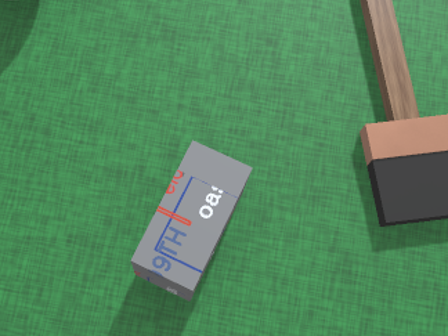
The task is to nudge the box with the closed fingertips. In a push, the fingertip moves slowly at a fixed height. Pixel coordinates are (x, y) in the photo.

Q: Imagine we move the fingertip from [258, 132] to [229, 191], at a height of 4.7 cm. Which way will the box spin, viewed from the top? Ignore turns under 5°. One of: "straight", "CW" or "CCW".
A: CW

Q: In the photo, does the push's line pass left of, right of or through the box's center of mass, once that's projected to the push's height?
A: Right of it

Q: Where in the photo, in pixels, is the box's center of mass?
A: [191, 223]
